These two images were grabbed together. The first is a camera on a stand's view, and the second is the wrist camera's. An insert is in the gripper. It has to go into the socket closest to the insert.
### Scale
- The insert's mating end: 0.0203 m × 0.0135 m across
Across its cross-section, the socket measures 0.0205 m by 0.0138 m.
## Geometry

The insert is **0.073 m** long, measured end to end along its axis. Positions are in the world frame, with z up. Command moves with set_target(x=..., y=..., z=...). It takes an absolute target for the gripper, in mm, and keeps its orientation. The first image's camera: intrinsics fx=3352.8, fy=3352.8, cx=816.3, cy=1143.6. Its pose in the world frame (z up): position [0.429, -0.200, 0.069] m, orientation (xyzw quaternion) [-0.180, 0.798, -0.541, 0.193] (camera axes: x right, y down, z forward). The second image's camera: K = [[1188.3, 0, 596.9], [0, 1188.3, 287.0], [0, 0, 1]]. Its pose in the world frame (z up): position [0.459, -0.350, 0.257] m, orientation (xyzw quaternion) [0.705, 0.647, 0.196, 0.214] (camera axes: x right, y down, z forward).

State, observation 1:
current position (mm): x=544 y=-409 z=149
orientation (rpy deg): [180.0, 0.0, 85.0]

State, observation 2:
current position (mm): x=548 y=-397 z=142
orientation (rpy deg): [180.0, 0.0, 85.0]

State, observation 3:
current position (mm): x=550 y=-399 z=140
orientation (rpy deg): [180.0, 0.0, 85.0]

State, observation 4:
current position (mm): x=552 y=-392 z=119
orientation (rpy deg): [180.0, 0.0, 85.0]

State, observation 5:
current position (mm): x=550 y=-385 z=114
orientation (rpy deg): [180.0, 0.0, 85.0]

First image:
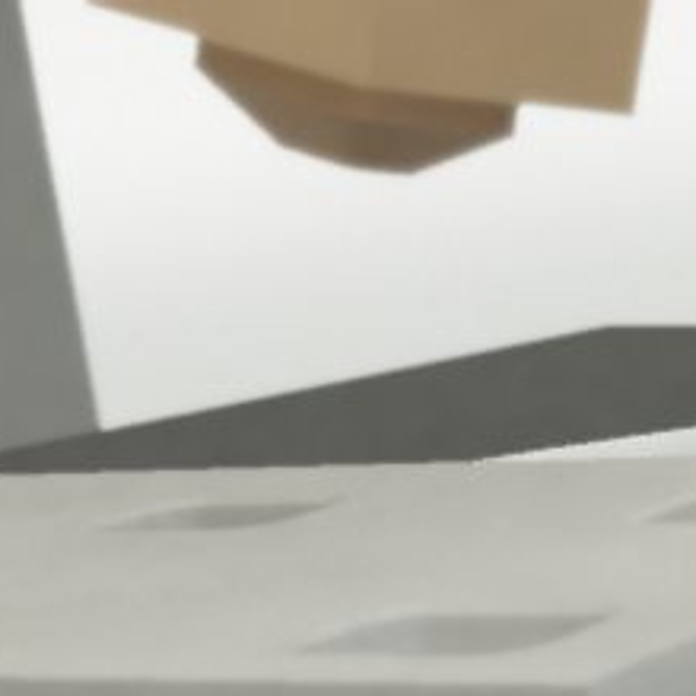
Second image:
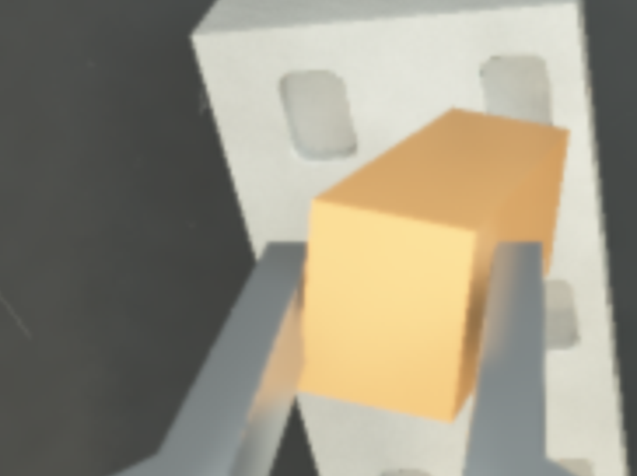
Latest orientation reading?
[180.0, 0.0, 85.0]

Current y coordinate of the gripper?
-385

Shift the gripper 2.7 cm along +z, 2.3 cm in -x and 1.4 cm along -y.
set_target(x=527, y=-399, z=141)
